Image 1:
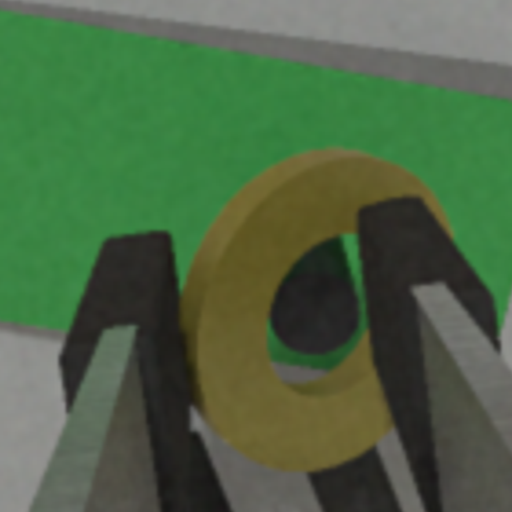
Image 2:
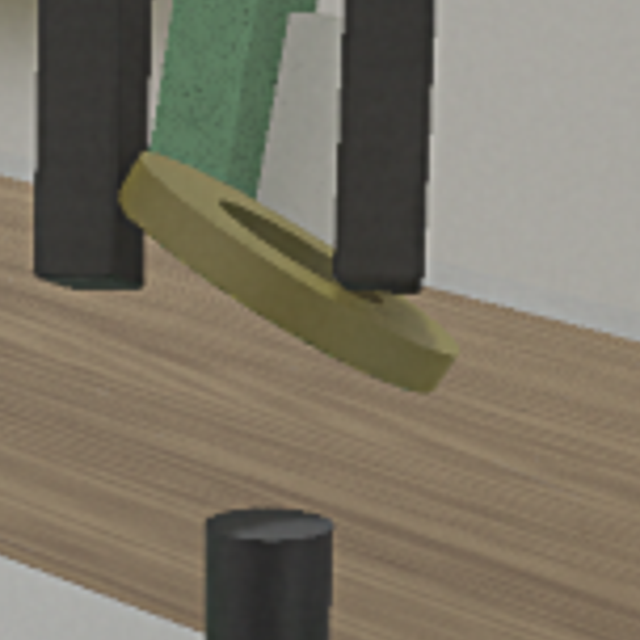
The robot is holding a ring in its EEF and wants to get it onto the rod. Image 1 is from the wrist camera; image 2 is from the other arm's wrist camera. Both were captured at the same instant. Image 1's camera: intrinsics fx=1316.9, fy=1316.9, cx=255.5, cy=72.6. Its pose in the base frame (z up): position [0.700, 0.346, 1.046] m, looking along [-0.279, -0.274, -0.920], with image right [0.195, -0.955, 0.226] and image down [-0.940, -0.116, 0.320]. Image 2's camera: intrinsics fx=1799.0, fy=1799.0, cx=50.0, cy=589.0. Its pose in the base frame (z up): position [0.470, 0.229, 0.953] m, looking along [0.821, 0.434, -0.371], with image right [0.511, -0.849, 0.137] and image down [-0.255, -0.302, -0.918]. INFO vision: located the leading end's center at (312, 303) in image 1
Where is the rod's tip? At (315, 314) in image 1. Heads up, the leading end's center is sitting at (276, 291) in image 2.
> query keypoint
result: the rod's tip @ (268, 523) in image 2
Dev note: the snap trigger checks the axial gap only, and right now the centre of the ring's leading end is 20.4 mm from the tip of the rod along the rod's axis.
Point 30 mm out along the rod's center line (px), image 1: (340, 441)
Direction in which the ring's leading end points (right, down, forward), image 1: [-0.56, -0.17, 0.81]
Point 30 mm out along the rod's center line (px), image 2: (274, 201)
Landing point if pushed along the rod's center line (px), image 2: (272, 493)
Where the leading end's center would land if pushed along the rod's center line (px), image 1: (298, 230)

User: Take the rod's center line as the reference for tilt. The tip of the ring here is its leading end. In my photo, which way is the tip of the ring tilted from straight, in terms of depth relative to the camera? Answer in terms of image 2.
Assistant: Away from the camera

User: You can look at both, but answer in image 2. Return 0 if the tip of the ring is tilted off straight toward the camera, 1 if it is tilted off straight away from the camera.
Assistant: 1

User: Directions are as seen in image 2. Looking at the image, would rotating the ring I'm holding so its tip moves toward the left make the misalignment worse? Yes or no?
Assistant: Yes

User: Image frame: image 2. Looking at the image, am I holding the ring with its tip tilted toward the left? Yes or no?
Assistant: Yes

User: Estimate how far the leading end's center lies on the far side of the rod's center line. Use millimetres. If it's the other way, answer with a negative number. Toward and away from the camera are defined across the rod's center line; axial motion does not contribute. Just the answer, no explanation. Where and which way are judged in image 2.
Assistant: 12
